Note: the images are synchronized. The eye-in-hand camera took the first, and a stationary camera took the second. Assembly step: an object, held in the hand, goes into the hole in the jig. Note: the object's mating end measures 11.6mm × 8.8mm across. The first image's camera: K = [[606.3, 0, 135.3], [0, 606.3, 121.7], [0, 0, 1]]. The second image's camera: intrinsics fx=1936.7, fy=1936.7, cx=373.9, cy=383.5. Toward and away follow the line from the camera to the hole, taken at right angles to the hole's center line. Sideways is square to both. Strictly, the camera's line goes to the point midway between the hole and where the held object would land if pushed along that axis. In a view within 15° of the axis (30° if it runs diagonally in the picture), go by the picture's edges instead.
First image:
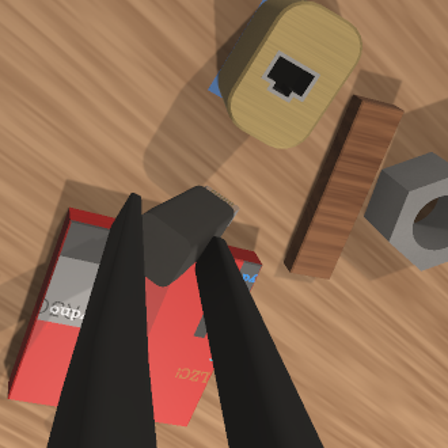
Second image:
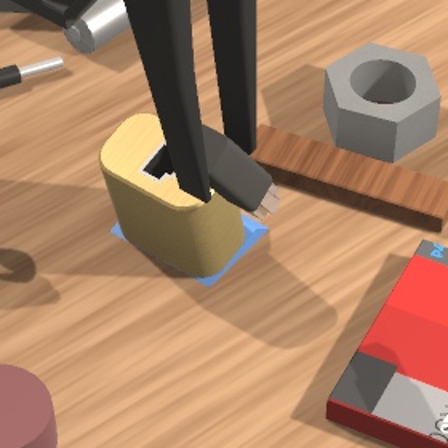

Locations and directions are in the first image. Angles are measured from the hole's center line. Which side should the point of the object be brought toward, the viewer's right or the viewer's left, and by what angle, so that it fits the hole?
The viewer's left, 10.9°

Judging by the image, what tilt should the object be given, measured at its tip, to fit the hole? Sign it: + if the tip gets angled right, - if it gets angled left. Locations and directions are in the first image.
-10.9°

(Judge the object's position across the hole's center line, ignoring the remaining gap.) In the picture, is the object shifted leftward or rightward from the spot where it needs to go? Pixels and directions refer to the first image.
It's shifted leftward.

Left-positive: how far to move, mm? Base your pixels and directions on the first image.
-35.5 mm

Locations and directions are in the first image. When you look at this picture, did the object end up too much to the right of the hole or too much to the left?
left

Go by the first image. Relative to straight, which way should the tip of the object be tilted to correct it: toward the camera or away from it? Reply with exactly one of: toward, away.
toward

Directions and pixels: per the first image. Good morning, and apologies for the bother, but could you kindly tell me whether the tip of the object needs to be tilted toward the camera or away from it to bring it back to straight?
Toward

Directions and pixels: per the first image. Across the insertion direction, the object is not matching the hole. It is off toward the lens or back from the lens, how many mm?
Back from the lens, 23.8 mm.

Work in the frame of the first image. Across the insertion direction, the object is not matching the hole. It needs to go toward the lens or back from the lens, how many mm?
Toward the lens, 23.8 mm.

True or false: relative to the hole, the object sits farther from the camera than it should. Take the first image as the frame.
True
